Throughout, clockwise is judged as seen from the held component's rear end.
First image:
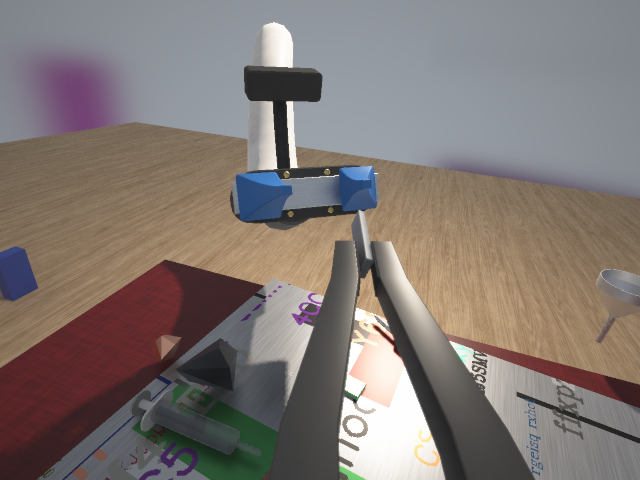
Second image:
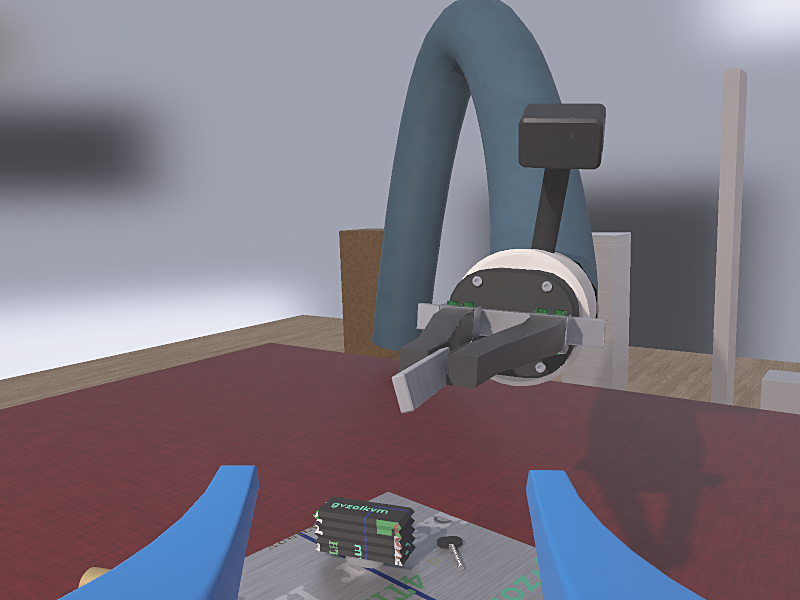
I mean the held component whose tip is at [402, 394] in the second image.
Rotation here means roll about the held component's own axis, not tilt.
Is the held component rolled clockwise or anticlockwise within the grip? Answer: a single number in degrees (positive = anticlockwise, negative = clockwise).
-19
